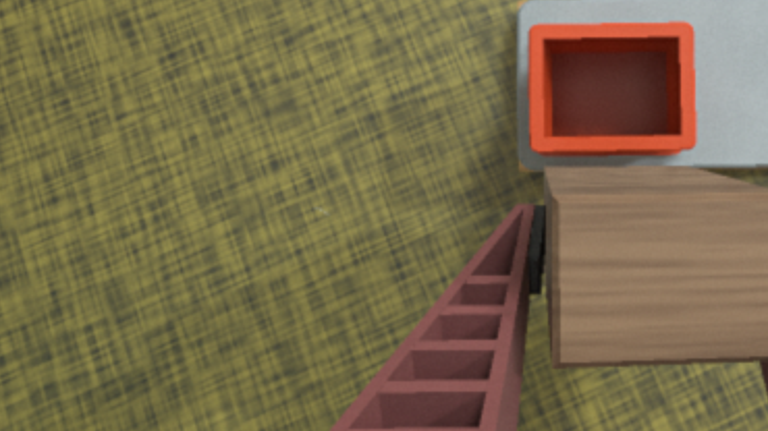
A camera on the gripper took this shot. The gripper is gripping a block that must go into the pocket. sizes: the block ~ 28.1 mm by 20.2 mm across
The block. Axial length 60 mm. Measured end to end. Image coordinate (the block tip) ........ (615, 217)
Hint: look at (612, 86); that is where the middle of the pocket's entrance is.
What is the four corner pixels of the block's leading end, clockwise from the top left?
(548, 171), (681, 170), (682, 263), (548, 266)
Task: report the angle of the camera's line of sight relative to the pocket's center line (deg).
3 degrees
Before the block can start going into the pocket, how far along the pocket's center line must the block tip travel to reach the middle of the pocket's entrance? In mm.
Can't tell exactly when looking along the axis: probably 0 to 13 mm. A side view would settle it.
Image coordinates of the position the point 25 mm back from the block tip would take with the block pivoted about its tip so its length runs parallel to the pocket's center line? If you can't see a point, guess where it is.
(619, 235)
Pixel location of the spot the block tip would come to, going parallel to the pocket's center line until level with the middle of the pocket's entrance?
(614, 213)
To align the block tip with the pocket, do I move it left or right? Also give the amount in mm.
left, 0.5 mm
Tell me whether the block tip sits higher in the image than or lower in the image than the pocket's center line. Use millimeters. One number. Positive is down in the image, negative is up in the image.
26.3
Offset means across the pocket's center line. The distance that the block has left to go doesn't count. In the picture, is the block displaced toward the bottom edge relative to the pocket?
Yes
